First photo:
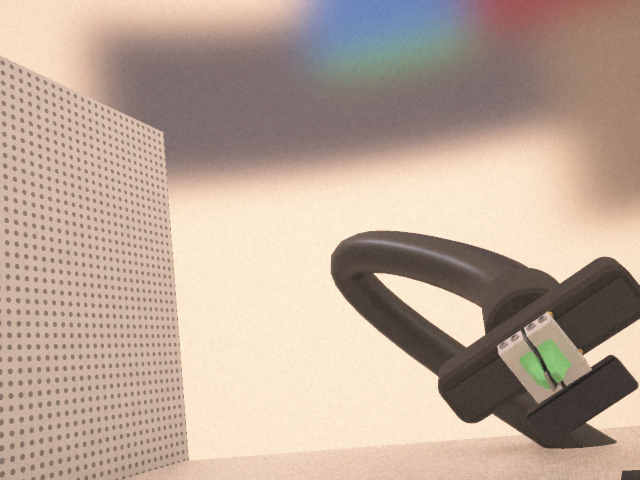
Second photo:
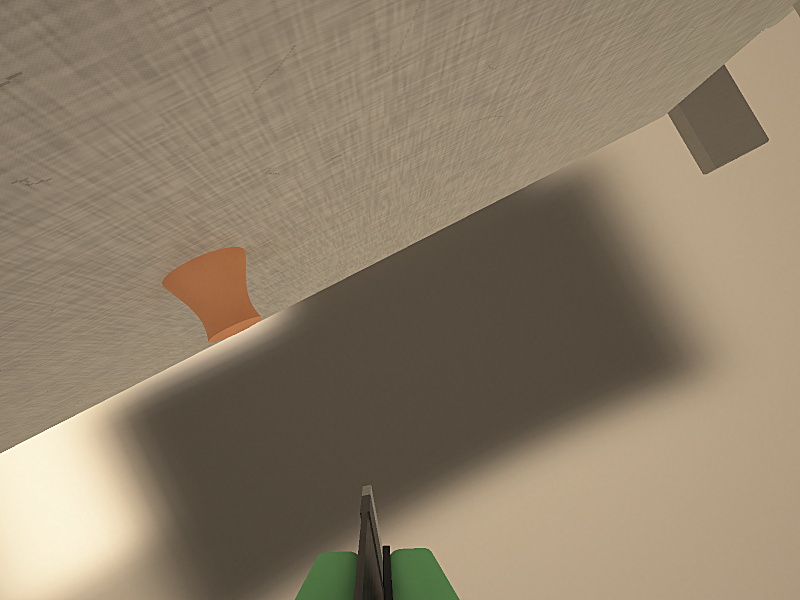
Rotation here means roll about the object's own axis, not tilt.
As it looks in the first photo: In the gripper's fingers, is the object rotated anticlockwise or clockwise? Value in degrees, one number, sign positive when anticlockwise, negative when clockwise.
-9.5
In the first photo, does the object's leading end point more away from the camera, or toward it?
toward
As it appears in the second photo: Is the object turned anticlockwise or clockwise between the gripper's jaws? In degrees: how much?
anticlockwise, 9.5°
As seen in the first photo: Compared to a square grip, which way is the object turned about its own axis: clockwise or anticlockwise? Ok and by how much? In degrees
clockwise, 9.5°
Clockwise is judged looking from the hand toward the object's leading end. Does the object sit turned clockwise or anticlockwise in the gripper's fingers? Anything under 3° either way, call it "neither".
anticlockwise
